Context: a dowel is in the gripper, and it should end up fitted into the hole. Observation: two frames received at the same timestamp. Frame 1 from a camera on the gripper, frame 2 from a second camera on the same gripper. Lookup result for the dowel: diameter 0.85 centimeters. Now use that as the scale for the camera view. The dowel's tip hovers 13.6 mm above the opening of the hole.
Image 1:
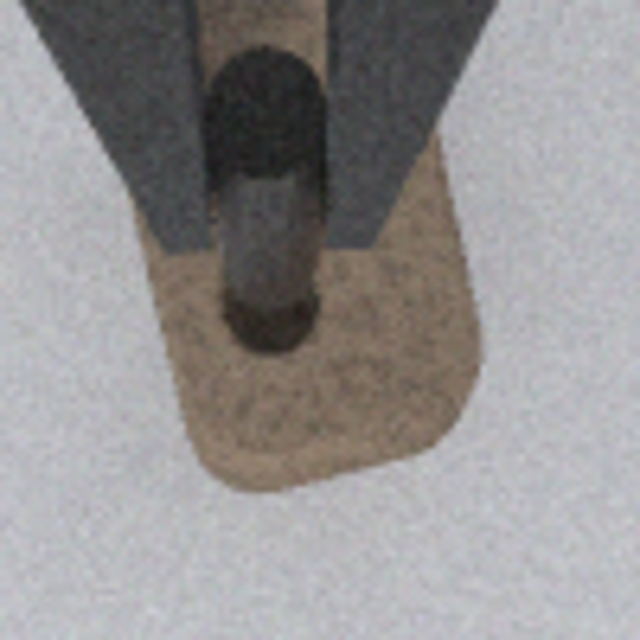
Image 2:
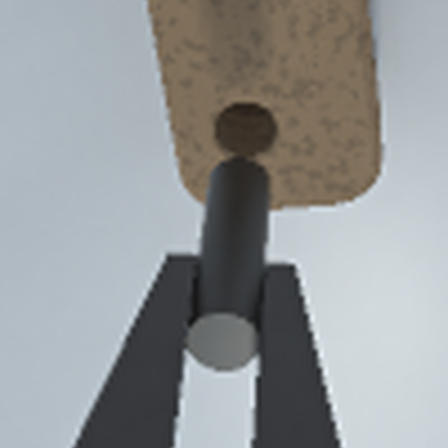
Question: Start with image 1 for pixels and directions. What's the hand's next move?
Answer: It's lined up and straight, so push it straight in.
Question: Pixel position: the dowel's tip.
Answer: (270, 258)
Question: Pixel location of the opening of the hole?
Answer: (271, 302)
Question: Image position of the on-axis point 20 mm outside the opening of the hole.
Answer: (269, 238)
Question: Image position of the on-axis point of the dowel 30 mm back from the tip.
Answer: (266, 131)
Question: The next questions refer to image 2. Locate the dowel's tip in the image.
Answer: (240, 184)
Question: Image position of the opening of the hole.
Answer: (245, 131)
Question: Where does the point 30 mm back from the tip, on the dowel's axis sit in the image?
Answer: (225, 324)
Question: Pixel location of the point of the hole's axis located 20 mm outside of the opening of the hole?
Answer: (237, 212)
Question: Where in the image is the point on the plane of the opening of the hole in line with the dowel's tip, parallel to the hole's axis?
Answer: (245, 130)
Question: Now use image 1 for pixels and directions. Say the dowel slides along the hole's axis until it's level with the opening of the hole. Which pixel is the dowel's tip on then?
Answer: (271, 300)
